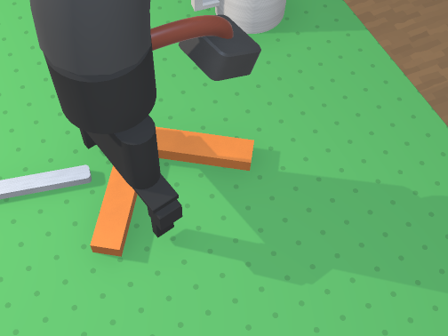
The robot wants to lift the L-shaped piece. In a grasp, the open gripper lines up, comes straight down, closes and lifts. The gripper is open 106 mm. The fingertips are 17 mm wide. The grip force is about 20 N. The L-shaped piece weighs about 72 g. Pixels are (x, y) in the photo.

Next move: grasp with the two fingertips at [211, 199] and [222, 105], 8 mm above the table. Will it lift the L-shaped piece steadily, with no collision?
Yes.
